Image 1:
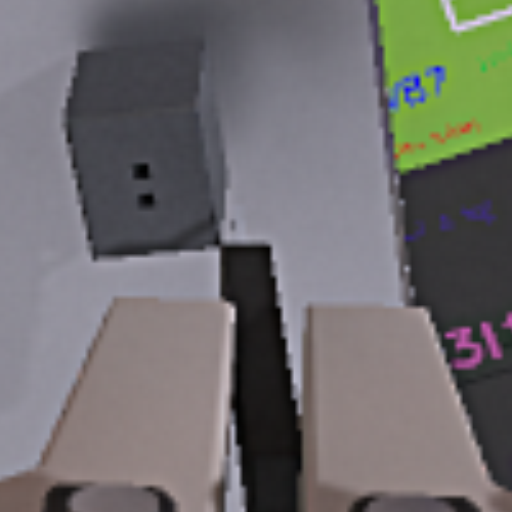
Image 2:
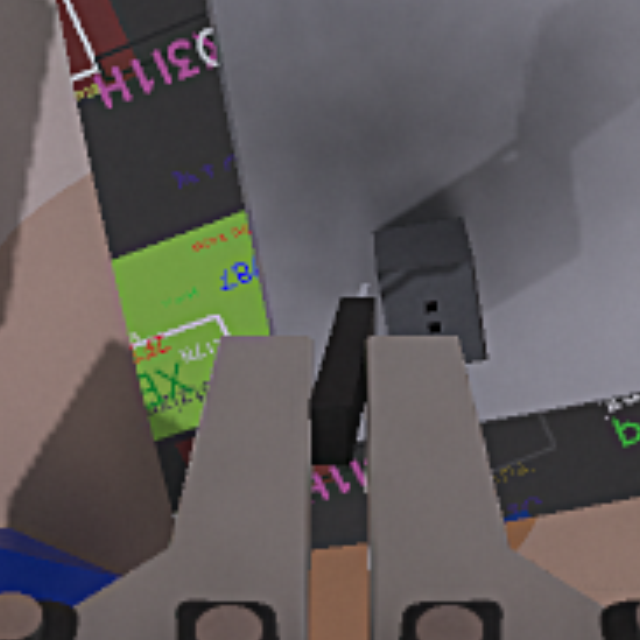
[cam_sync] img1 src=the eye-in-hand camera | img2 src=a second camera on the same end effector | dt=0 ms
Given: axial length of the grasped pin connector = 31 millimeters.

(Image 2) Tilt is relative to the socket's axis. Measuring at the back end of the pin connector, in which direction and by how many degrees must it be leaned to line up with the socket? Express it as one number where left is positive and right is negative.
-7°
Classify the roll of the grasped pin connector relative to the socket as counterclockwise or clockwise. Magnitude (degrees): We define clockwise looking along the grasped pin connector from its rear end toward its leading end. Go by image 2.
Can't tell exactly from this view: probably between 28° clockwise and 2° counterclockwise. I'd look again from closer, or from another side.
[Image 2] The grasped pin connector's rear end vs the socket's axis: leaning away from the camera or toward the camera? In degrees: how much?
Toward, 2°
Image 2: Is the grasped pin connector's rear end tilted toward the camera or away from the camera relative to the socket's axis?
Toward
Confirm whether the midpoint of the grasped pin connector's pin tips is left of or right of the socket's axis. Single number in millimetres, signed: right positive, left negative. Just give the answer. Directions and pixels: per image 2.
-7
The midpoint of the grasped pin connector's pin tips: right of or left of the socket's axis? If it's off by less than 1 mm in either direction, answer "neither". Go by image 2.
Left
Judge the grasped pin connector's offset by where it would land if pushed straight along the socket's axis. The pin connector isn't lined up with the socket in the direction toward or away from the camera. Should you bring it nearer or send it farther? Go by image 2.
Farther
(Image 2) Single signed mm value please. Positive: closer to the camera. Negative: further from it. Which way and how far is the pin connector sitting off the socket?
3
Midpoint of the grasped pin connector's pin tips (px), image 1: (236, 222)
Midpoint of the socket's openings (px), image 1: (142, 187)
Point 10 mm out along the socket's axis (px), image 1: (132, 258)
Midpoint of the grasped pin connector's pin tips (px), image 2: (365, 297)
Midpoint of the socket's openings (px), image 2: (433, 317)
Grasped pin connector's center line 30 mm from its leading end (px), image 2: (331, 430)
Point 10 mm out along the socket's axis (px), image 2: (440, 359)
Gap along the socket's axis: 0 mm
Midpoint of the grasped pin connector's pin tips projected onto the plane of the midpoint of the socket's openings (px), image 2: (365, 296)
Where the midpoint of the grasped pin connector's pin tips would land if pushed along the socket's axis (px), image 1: (236, 220)
